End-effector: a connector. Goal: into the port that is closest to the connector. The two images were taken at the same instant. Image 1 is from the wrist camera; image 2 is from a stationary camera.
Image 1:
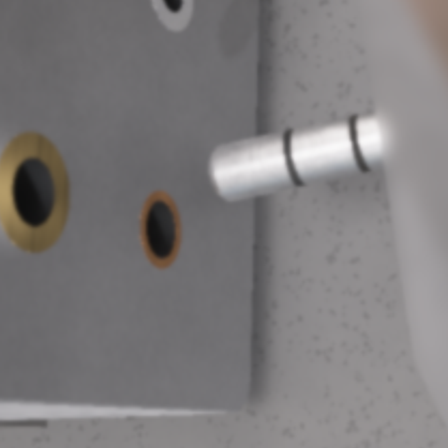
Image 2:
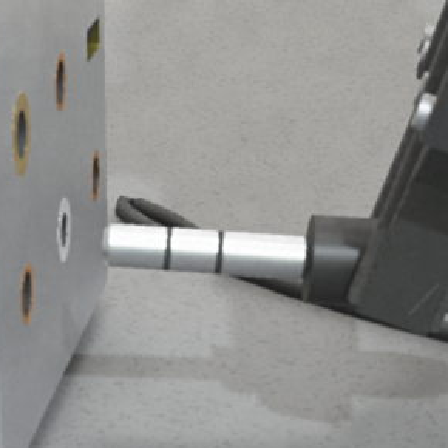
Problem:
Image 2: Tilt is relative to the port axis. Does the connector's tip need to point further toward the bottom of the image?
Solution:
Yes
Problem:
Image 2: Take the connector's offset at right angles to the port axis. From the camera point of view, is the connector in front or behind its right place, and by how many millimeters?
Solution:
Behind, 1.7 mm
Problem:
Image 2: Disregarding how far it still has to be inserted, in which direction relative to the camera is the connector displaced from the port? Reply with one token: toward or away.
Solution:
away
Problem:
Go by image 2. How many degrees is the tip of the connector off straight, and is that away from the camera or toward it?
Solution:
9.6°, toward the camera
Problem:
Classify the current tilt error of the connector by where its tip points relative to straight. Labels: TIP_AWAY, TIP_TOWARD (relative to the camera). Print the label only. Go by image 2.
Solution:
TIP_TOWARD
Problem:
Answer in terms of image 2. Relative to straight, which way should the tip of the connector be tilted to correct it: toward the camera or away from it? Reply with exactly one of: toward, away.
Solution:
away
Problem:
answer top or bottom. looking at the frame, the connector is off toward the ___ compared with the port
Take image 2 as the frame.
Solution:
top
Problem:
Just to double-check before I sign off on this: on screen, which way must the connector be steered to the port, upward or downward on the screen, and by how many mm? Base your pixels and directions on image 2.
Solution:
Downward, 7.7 mm
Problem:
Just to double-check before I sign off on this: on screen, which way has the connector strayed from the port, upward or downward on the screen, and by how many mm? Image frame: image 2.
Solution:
Upward, 7.7 mm
